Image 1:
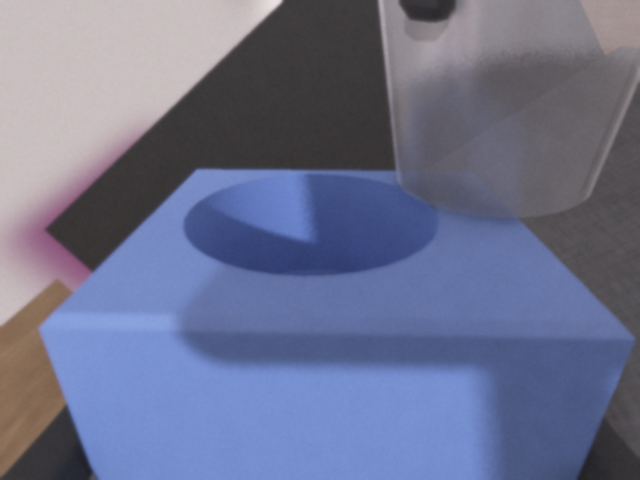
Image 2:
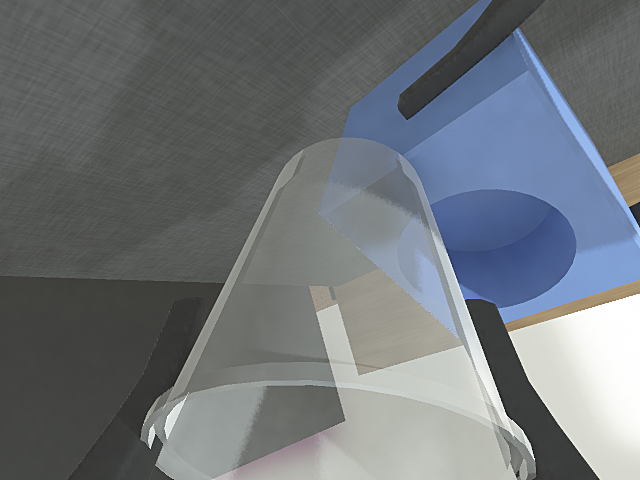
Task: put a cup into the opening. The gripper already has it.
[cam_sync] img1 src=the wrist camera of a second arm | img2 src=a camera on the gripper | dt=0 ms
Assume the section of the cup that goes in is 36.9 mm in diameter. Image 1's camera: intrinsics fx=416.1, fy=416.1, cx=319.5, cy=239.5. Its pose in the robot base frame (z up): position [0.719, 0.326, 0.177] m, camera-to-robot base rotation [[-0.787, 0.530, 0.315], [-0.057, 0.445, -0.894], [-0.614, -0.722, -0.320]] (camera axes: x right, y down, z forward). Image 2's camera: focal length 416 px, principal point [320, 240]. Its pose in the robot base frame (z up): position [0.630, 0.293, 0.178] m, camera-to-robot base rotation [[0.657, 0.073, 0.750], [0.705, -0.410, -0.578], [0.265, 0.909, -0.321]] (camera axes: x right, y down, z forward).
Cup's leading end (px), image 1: [487, 175]
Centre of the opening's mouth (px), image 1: [311, 211]
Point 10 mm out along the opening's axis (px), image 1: [311, 156]
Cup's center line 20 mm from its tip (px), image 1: [502, 72]
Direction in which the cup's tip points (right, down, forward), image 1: [0.08, 0.86, 0.51]
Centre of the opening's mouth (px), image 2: [481, 257]
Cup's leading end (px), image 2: [348, 203]
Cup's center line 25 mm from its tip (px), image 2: [343, 278]
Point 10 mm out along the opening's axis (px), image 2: [484, 285]
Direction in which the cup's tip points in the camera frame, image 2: [0.09, -0.68, 0.73]
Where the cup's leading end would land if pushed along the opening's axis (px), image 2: [349, 198]
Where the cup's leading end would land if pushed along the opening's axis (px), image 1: [486, 185]
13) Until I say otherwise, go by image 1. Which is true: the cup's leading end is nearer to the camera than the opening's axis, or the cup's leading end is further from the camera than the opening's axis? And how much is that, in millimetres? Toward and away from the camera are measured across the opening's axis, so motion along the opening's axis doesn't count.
21 mm further
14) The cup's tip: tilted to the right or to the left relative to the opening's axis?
Right
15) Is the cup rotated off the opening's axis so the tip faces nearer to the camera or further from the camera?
Further
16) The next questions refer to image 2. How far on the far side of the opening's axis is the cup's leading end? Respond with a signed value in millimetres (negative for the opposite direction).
-18
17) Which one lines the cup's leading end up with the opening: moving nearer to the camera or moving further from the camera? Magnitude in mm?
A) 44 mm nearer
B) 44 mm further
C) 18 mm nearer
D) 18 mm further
D
